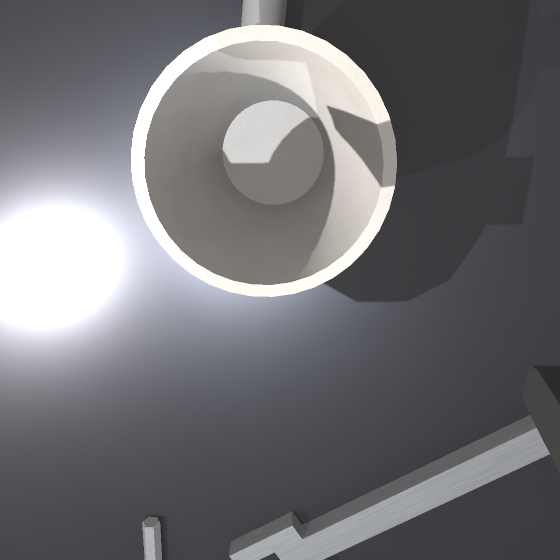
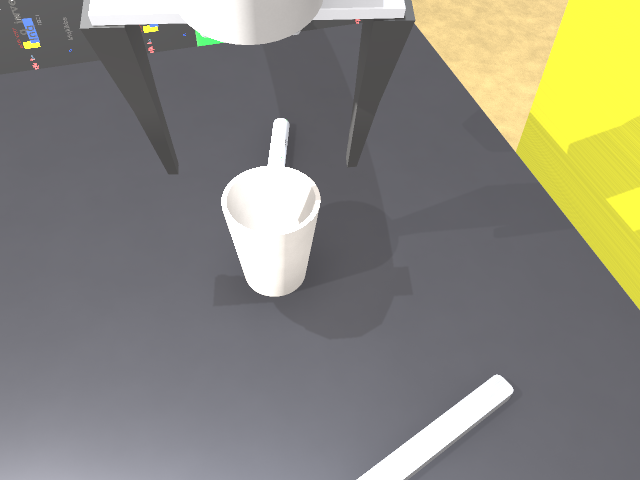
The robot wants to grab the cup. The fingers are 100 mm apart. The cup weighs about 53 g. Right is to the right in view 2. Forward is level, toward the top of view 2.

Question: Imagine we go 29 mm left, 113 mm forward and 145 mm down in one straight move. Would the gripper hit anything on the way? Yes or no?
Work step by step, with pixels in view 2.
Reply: Path of the gripper's tip: (263, 166) to (247, 201)
Height above the table: 141 mm to -4 mm
After 180 mm, a finger hits the table at (308, 201).
Answer: Yes
